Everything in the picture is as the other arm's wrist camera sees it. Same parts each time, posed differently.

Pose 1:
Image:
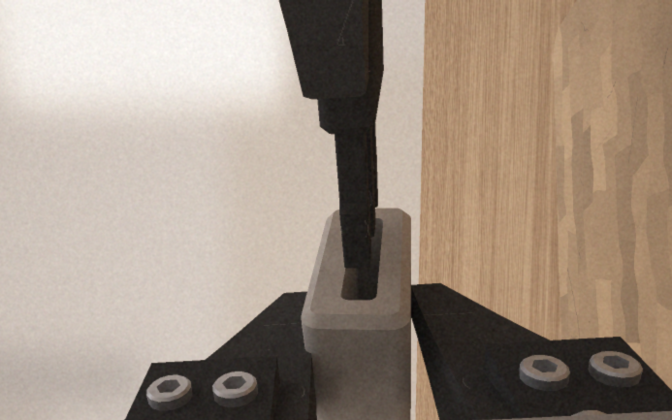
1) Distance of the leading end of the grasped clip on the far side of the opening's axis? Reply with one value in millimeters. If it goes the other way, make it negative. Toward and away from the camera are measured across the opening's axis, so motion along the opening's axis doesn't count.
0.0
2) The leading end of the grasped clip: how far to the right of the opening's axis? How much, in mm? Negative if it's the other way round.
0.0
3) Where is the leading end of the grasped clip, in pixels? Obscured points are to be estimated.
[362, 231]
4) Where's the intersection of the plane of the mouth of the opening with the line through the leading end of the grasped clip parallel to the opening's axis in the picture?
[364, 254]

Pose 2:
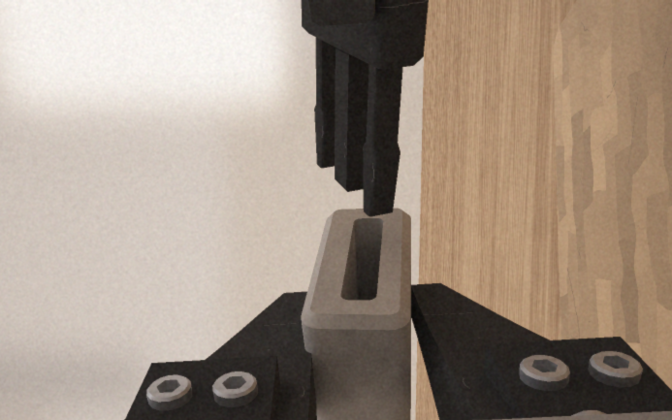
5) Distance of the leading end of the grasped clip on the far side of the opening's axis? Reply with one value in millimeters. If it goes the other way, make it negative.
+3.4
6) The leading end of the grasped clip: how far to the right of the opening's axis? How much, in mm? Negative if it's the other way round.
-1.4
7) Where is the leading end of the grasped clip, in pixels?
[351, 185]
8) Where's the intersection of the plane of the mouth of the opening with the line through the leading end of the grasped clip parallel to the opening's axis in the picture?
[355, 245]

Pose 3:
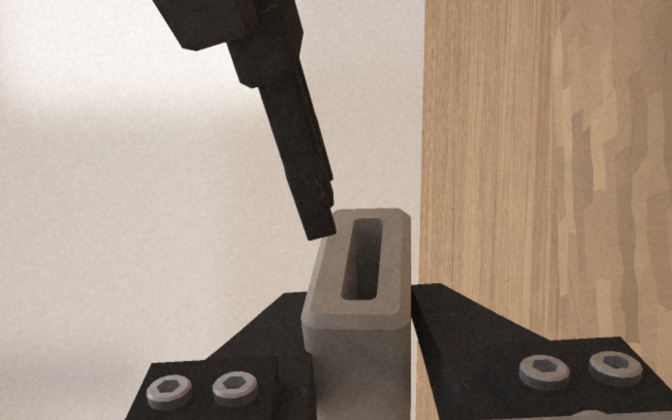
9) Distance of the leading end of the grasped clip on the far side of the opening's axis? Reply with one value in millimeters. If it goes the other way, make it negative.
-4.8
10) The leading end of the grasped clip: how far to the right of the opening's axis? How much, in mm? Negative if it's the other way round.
-6.1
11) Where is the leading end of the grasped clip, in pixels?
[321, 204]
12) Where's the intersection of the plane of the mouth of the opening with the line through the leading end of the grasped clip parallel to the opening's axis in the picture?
[328, 272]

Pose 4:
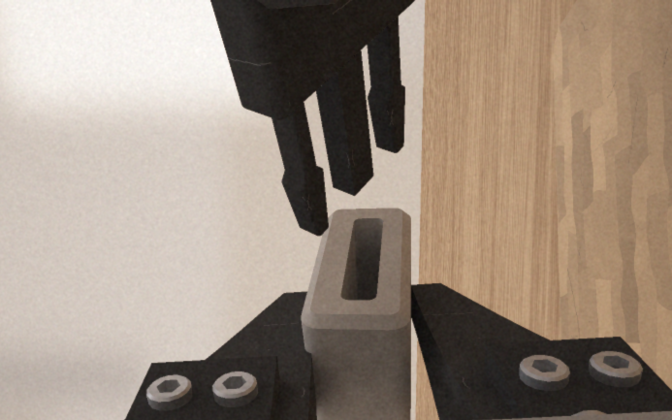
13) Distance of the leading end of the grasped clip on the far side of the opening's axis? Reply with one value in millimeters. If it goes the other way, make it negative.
-3.2
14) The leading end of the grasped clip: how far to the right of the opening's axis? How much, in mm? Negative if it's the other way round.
-1.0
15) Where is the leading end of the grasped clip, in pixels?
[353, 184]
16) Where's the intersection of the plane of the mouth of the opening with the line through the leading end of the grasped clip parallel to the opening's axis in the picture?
[358, 265]

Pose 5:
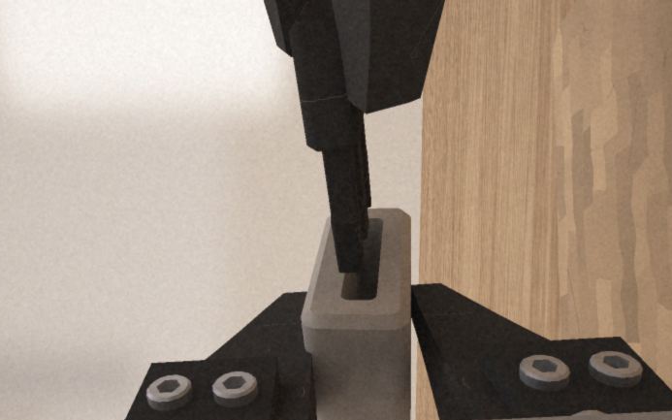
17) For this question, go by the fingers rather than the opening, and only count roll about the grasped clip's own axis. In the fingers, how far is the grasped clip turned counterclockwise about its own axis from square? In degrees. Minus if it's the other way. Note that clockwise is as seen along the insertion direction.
-26.2
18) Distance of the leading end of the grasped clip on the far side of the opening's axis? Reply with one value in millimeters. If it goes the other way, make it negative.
+2.7
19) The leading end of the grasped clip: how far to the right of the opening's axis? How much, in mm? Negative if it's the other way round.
-1.1
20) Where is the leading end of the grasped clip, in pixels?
[356, 233]
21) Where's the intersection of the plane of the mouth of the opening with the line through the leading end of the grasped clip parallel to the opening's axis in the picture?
[357, 246]

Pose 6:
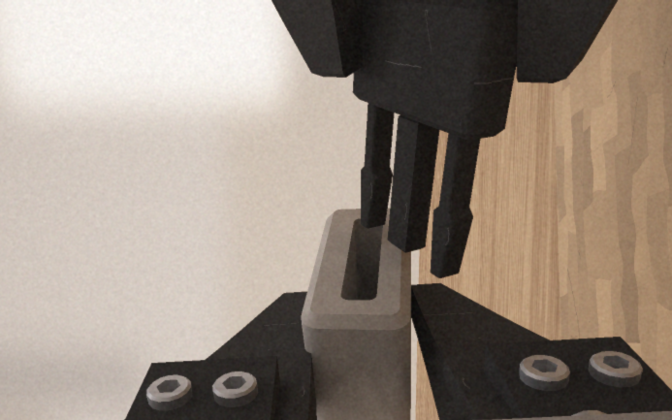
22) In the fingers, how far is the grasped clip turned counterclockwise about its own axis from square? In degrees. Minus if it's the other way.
-26.5
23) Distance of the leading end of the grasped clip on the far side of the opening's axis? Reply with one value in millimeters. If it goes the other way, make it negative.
-0.3
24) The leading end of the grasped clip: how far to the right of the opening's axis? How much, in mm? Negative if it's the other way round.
+6.9
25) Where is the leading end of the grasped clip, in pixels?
[405, 246]
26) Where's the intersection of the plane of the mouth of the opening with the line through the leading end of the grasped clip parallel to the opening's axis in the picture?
[405, 254]

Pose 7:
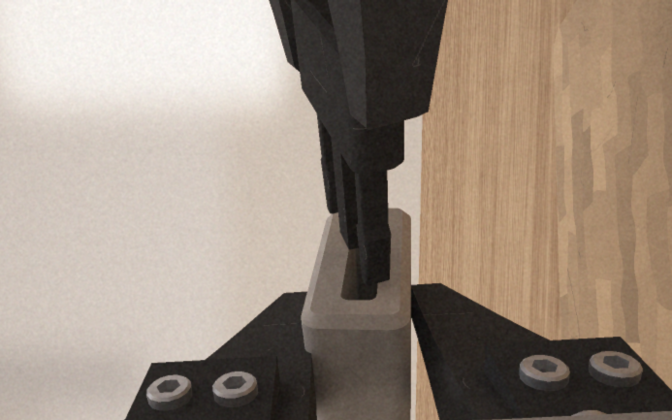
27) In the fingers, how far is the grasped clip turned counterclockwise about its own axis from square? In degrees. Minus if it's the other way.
-0.3
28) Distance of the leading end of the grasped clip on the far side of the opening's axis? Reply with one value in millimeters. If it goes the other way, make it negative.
+1.4
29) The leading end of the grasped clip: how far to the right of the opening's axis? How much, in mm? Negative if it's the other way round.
-1.2
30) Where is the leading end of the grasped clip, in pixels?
[355, 240]
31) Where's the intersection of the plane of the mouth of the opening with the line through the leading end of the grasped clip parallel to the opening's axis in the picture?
[356, 250]

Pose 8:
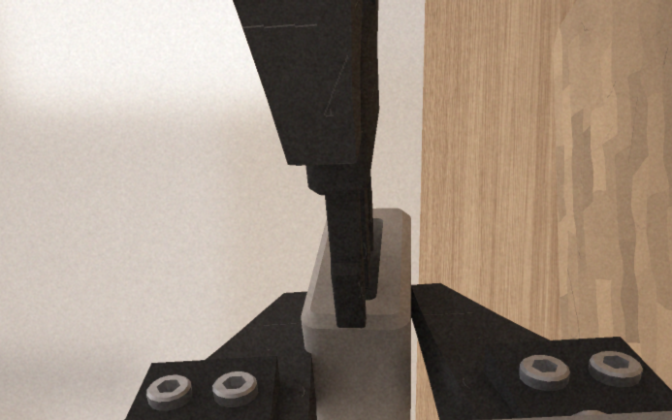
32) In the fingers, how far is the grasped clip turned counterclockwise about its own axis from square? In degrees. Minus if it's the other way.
0.0
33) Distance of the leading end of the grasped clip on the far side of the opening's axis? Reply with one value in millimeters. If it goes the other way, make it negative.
-9.6
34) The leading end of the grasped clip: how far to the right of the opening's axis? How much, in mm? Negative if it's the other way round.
-1.4
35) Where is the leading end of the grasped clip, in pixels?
[357, 281]
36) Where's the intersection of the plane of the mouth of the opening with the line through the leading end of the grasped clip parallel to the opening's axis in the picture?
[357, 287]
